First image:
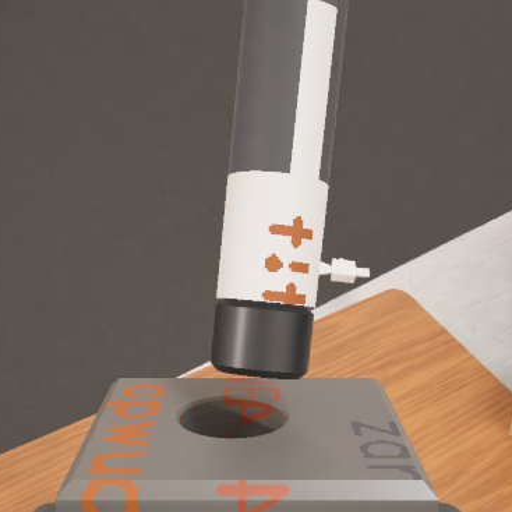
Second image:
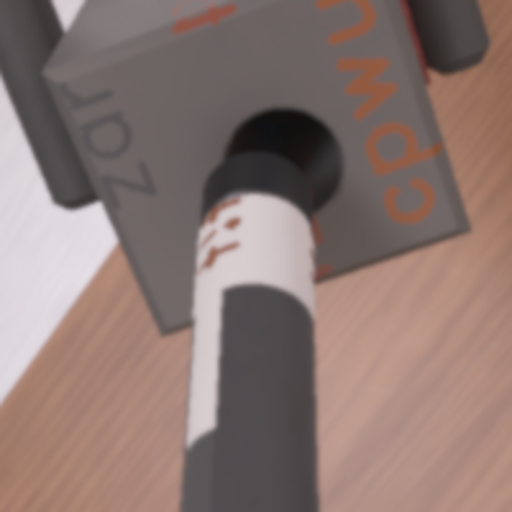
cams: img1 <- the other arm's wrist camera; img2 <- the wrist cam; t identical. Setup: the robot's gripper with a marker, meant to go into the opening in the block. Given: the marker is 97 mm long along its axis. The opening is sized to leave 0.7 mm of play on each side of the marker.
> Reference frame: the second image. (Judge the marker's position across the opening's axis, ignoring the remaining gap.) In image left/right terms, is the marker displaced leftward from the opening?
Yes
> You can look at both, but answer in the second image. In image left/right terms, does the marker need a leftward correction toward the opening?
No
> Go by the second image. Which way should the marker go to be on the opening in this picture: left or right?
right
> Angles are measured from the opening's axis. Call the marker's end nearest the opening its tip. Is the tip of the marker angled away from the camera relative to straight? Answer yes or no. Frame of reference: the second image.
no
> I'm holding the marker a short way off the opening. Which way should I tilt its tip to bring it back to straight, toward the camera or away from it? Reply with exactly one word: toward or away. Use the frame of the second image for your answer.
away
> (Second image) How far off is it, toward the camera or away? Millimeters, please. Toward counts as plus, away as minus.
-1.4 mm
